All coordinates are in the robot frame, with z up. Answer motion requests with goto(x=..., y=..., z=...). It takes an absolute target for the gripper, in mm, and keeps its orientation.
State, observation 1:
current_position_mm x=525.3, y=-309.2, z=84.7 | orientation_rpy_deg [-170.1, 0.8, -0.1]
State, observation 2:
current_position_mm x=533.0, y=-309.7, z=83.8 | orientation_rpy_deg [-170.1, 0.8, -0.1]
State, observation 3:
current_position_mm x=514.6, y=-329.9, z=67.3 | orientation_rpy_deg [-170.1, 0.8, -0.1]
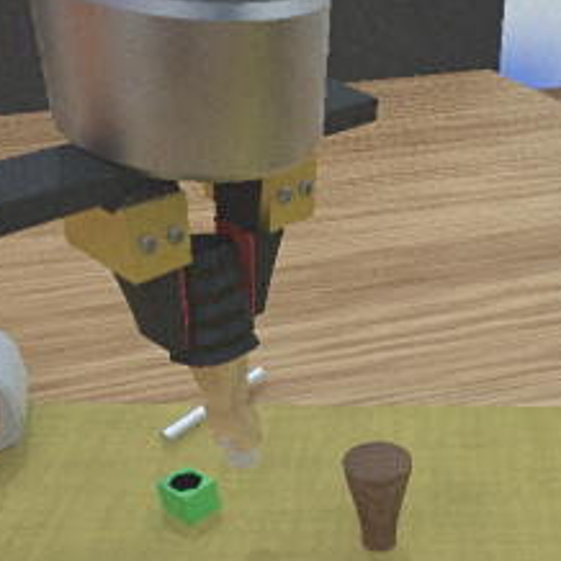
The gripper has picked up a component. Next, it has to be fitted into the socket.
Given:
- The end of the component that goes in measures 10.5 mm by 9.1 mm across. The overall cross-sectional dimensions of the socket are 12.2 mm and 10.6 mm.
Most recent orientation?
[-170.1, 0.8, -0.1]
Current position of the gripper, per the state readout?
x=514.6, y=-329.9, z=67.3
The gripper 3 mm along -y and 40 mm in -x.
goto(x=474.6, y=-332.9, z=67.3)
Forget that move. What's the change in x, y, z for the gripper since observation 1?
x=-10.7, y=-20.7, z=-17.4
